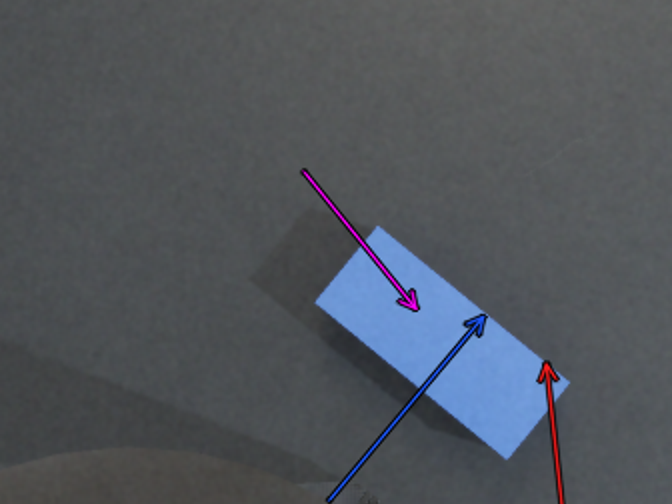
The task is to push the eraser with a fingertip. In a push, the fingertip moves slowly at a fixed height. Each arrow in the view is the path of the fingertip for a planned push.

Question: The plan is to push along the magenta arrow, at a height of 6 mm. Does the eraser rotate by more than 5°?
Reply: No.
